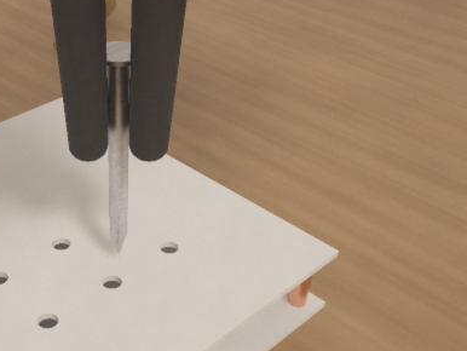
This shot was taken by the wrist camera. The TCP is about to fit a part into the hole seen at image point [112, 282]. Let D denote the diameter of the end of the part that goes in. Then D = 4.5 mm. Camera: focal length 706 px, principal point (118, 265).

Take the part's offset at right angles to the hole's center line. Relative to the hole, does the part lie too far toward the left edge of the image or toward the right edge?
It lies too far toward the right edge.

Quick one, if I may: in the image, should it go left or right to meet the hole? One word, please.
left

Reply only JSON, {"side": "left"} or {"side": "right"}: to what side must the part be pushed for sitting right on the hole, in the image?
{"side": "left"}

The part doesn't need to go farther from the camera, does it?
No, it doesn't.

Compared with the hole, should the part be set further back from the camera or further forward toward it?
Further forward
